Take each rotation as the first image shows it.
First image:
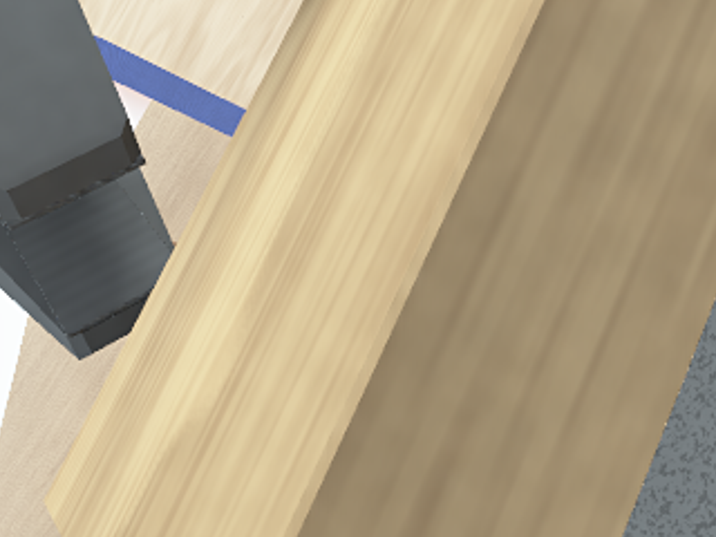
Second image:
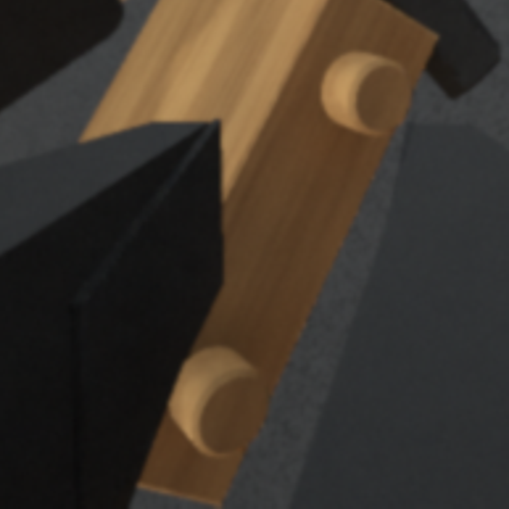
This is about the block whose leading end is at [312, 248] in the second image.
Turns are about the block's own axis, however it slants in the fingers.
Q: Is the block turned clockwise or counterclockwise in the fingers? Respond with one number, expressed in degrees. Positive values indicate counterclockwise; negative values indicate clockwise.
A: -27
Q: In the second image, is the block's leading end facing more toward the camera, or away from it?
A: toward
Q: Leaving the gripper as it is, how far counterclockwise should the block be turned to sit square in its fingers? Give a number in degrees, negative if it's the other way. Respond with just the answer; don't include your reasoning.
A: 27
